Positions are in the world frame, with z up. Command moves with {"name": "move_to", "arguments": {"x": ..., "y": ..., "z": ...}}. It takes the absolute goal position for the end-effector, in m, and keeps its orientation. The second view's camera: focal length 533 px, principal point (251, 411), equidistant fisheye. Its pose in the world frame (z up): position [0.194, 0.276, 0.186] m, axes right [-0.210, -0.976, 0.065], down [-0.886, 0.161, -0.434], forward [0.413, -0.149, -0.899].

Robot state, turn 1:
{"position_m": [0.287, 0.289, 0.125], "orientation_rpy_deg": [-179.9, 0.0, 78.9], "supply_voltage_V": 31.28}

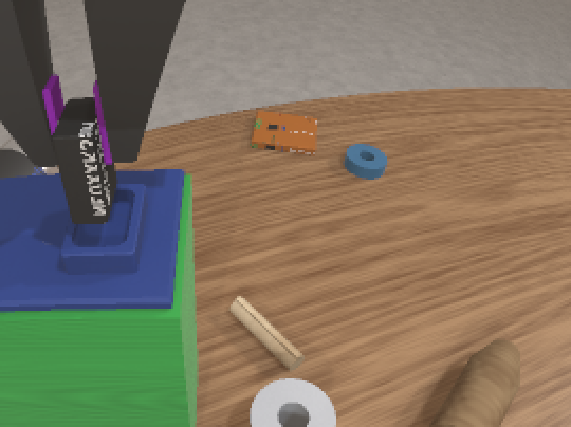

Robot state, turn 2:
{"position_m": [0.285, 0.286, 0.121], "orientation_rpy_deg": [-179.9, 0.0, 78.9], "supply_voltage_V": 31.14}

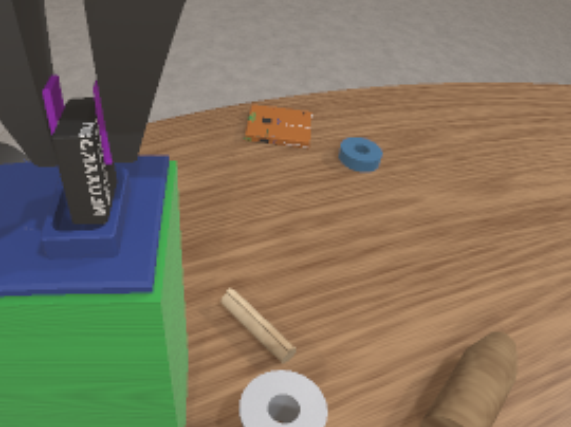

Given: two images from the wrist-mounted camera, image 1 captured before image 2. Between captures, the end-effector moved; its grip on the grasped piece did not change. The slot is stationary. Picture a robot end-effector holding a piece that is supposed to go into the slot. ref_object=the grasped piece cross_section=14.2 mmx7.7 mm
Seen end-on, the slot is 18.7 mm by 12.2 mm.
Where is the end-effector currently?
[0.285, 0.286, 0.121]
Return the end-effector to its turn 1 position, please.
{"name": "move_to", "arguments": {"x": 0.287, "y": 0.289, "z": 0.125}}
